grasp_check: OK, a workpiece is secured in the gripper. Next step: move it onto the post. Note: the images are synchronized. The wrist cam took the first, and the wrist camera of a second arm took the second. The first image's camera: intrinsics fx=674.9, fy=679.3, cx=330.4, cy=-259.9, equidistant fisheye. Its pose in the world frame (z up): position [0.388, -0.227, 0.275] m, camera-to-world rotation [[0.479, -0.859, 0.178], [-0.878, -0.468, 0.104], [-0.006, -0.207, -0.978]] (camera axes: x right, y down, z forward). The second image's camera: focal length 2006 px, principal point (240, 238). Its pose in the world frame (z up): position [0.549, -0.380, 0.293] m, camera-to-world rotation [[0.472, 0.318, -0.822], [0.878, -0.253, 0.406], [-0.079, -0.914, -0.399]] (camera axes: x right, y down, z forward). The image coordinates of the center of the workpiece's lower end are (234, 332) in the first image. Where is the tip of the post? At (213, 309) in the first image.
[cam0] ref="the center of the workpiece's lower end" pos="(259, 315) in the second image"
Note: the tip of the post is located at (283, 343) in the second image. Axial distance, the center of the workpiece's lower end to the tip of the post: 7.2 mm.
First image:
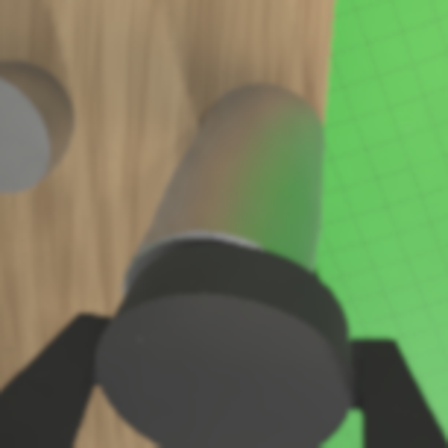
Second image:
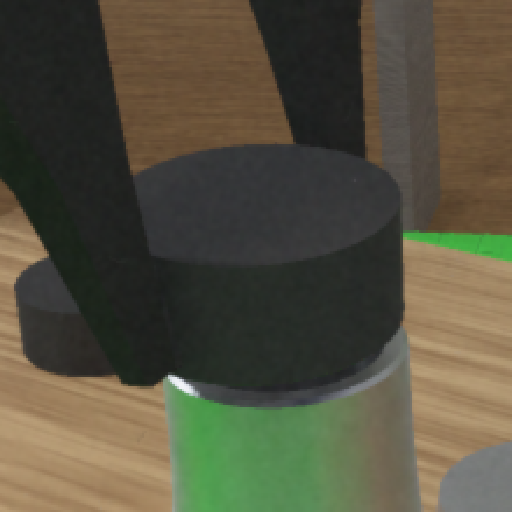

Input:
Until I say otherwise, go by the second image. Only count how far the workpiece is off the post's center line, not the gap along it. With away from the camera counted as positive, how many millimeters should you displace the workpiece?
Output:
4 mm
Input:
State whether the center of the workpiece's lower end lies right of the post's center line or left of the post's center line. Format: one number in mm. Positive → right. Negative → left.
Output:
-3
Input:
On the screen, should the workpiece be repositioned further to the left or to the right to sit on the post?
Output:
It should be repositioned further to the right.
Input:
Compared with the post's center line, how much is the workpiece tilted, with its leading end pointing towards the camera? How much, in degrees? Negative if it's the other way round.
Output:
-2
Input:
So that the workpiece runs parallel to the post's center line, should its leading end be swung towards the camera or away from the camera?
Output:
Towards
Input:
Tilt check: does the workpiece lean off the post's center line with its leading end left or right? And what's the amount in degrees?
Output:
1° left
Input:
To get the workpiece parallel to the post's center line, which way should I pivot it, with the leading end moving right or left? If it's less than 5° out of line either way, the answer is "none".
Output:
none
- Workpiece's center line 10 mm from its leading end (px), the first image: (228, 360)
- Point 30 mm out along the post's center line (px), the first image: (186, 398)
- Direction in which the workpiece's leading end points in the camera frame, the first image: [-0.01, 0.24, 0.97]
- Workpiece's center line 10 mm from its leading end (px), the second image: (256, 257)
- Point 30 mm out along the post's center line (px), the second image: (269, 167)
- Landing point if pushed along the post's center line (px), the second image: (263, 357)
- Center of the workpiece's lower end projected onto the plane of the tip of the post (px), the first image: (239, 312)
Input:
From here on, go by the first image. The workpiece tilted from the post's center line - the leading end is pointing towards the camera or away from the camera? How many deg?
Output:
2° away
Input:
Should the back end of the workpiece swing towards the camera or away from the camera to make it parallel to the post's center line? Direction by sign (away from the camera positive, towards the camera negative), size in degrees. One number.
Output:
2
